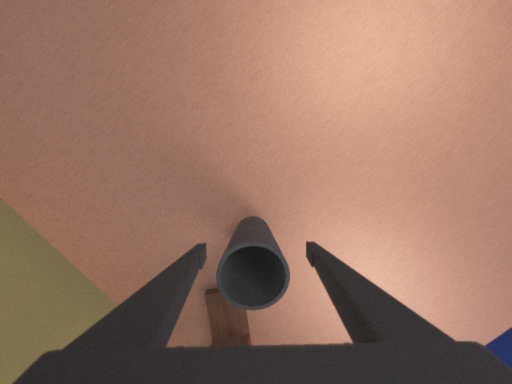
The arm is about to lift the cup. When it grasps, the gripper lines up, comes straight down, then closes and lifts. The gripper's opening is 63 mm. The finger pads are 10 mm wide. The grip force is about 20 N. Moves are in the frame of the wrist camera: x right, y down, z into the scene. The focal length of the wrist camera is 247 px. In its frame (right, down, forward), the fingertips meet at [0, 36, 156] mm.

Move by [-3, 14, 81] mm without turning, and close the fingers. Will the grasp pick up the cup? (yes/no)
yes

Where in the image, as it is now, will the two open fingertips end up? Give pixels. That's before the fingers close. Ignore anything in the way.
[220, 244] and [285, 243]

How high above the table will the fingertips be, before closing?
68 mm

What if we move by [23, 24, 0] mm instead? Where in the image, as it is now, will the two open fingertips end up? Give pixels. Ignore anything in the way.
[242, 288] and [342, 286]

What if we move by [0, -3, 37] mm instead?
[216, 235] and [296, 234]

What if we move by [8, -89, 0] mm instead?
[219, 108] and [318, 108]

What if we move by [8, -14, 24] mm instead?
[224, 222] and [310, 221]

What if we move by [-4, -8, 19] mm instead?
[206, 232] and [295, 231]

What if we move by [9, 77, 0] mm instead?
[220, 371] and [320, 369]

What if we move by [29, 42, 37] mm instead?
[253, 292] and [333, 290]

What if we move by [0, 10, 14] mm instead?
[210, 260] and [301, 258]
